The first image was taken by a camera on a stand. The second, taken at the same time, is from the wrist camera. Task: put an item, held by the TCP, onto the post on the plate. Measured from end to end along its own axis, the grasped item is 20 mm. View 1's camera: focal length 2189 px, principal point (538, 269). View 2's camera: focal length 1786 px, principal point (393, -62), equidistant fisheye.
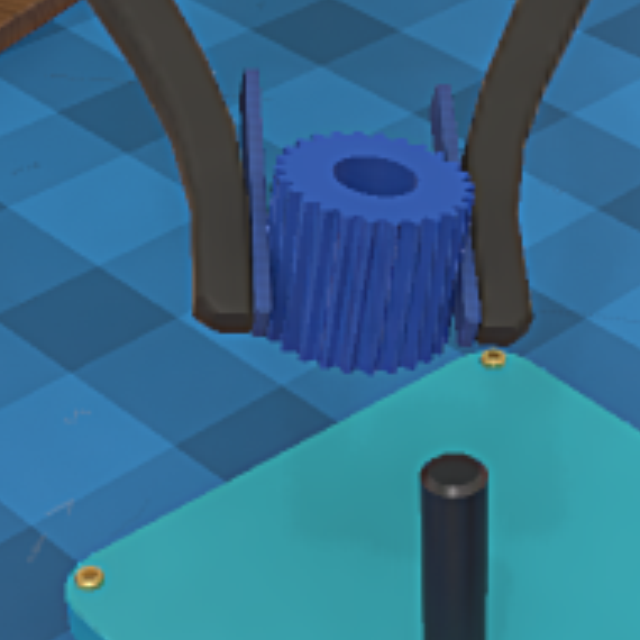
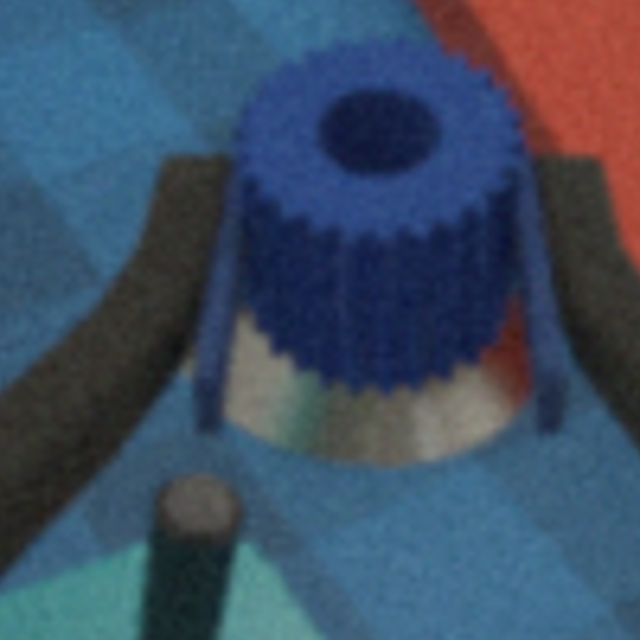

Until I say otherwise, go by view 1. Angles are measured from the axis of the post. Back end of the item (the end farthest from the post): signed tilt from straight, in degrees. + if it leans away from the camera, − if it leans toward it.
5°
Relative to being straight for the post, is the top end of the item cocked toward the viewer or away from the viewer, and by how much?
Away from the viewer, 5°
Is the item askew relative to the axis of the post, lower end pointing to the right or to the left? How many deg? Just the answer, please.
left, 9°
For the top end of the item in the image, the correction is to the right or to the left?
left
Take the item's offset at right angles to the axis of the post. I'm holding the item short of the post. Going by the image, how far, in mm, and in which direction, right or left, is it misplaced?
12 mm, left
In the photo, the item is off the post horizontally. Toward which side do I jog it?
The right side
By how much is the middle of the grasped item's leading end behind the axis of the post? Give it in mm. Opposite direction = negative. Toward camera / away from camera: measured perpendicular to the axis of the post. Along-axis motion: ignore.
-6
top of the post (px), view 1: (454, 469)
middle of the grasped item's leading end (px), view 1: (352, 323)
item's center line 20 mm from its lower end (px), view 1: (375, 178)
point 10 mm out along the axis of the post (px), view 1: (453, 409)
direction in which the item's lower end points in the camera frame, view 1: [-0.17, 0.86, 0.47]
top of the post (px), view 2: (199, 502)
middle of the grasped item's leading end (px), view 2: (379, 291)
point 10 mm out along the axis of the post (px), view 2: (208, 441)
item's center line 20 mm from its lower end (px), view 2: (378, 134)
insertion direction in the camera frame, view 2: [-0.17, 0.81, 0.57]
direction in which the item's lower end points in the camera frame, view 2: [0.00, 0.78, 0.63]
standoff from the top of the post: 28 mm
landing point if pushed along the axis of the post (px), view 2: (332, 481)
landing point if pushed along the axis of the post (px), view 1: (359, 501)
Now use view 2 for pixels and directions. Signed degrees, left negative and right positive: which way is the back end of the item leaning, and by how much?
-9°
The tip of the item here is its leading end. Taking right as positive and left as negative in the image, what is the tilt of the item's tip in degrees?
9°
